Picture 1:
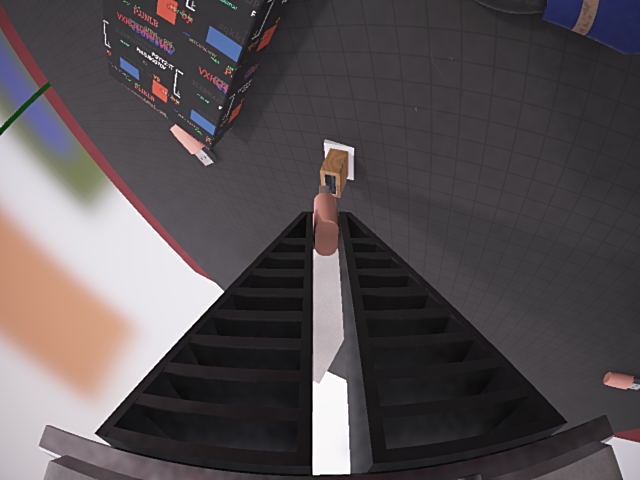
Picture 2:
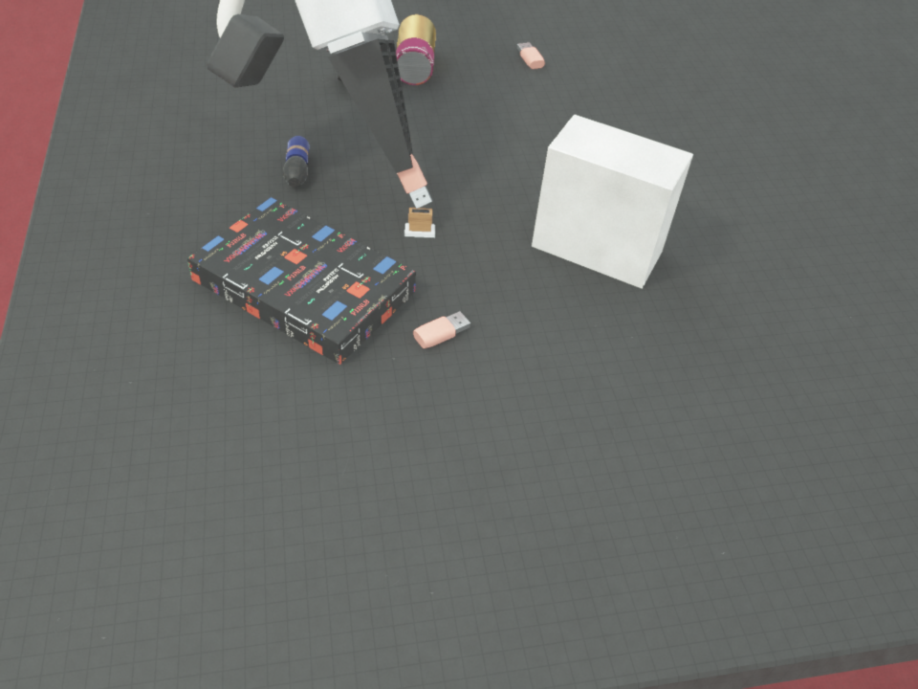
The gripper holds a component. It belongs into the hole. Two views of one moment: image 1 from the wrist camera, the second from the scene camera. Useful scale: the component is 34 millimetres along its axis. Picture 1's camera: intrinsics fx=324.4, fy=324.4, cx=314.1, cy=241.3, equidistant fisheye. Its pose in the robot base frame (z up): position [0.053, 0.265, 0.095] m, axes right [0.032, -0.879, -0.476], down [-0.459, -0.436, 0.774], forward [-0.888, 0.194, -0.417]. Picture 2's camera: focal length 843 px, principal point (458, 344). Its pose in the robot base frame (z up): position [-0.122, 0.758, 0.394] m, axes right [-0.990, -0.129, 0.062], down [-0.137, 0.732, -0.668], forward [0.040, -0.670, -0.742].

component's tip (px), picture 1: (323, 198)
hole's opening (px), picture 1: (330, 184)
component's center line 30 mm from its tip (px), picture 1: (326, 232)
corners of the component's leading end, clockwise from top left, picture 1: (319, 184), (329, 185), (328, 210), (318, 210)
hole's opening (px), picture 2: (420, 211)
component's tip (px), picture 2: (424, 204)
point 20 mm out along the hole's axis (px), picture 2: (421, 185)
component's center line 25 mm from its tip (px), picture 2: (408, 171)
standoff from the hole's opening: 6.0 mm
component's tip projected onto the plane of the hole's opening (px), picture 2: (424, 212)
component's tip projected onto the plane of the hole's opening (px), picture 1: (327, 187)
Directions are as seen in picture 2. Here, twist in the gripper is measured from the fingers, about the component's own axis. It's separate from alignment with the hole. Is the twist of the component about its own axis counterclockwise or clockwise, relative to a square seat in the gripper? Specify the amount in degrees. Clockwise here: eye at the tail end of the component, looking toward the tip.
clockwise, 2 degrees
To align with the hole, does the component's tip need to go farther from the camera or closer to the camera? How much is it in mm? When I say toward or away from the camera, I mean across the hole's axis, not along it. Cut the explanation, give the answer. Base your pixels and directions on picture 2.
farther, 1.3 mm
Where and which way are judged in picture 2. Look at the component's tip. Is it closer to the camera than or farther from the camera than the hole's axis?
closer
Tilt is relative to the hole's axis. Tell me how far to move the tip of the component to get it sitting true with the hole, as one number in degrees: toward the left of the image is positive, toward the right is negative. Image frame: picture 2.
28°
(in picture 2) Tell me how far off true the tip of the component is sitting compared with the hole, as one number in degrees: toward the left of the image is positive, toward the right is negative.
-28°
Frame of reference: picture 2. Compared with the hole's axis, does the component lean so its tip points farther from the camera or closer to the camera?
closer
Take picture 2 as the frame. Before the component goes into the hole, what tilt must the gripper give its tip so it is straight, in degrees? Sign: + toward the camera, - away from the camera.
-21°
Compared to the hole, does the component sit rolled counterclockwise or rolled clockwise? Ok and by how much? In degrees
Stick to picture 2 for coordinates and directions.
clockwise, 2 degrees
